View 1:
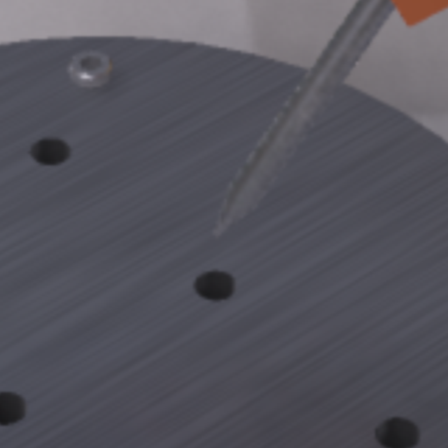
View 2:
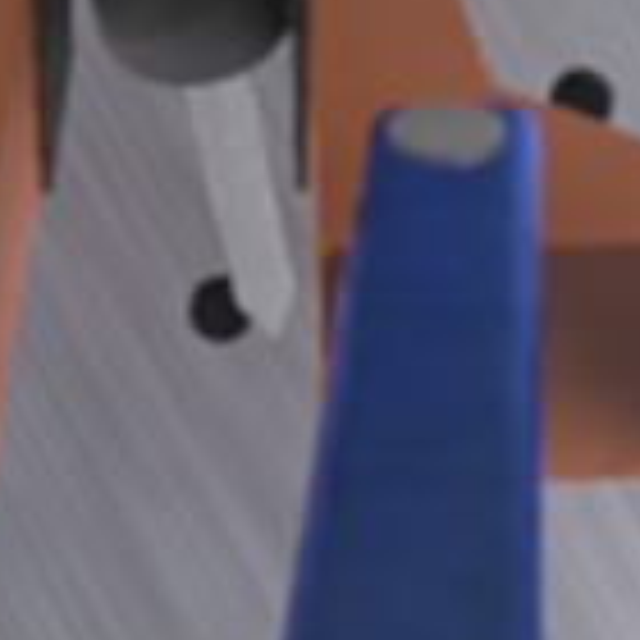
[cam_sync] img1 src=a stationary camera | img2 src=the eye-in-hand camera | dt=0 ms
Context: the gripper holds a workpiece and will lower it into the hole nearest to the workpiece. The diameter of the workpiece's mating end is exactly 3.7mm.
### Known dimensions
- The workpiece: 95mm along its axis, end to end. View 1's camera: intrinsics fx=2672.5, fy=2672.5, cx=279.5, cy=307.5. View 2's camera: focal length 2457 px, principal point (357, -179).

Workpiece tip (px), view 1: (215, 234)
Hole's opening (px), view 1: (215, 285)
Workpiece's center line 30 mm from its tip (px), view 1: (366, 18)
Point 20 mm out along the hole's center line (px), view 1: (219, 152)
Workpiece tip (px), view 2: (274, 333)
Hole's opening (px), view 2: (221, 309)
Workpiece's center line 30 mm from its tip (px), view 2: (215, 76)
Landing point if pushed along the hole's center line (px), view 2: (274, 322)
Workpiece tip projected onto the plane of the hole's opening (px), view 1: (213, 309)
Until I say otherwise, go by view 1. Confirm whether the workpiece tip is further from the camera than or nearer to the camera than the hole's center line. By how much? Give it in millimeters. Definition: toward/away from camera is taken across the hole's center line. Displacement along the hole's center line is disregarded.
Nearer, 3.9 mm
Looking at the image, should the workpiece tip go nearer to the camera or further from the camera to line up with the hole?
Further
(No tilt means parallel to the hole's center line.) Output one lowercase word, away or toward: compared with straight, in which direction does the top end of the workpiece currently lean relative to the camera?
away
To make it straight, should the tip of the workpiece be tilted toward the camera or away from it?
The tip should be tilted 16° away from the camera.
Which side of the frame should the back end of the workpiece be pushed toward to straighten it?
Left
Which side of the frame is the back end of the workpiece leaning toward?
Right
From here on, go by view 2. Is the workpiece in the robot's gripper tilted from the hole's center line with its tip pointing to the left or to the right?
Right
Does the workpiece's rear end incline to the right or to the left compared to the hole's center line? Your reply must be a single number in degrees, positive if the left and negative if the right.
7
